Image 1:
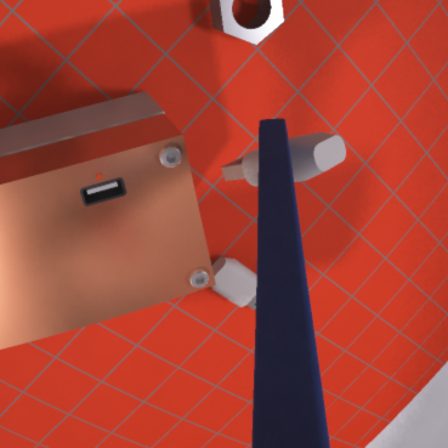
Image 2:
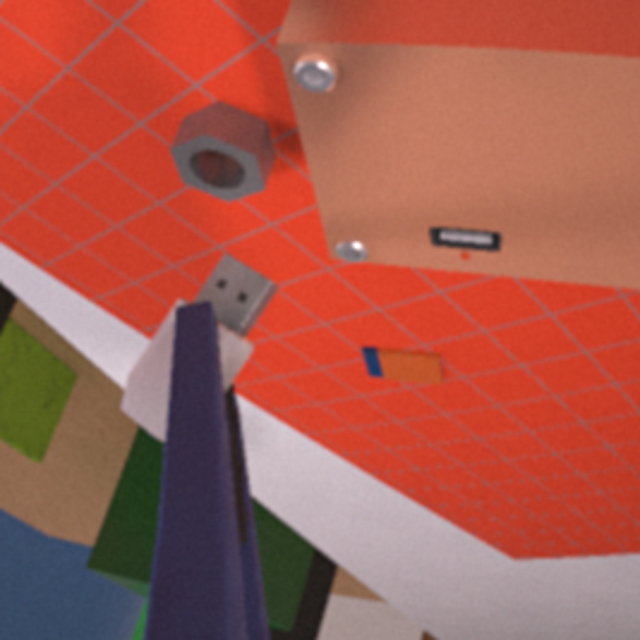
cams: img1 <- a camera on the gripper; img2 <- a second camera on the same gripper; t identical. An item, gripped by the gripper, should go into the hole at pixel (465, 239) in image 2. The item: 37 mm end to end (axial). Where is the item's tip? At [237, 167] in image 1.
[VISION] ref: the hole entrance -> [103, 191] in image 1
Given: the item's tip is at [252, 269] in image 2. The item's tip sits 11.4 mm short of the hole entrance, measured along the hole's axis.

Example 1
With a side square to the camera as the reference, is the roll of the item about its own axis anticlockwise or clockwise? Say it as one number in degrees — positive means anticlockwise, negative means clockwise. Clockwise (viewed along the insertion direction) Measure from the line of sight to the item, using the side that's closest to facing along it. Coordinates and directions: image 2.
26
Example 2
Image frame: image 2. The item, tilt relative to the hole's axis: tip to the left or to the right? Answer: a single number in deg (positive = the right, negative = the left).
19
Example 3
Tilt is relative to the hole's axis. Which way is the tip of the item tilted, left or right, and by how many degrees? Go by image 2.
Right, 19 degrees
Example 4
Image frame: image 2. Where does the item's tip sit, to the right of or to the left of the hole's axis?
Left
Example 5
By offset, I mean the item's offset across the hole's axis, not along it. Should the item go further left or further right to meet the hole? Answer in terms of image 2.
right
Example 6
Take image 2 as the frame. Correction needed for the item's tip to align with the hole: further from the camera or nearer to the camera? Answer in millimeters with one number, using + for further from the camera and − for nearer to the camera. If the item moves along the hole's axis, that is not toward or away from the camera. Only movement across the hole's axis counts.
-9.9
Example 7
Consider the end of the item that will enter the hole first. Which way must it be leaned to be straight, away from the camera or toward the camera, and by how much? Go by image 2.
Away from the camera, 25°
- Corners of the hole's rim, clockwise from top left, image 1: [82, 190], [120, 179], [124, 193], [86, 204]
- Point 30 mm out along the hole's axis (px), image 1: [120, 237]
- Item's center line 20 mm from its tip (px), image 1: [283, 160]
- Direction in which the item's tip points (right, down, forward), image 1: [-0.67, 0.21, 0.72]
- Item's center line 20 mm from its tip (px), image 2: [195, 355]
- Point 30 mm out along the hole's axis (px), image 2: [443, 381]
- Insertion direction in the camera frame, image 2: [0.31, -0.81, 0.51]
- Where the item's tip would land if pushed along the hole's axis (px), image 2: [267, 223]
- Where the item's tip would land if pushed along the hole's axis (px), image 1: [224, 155]
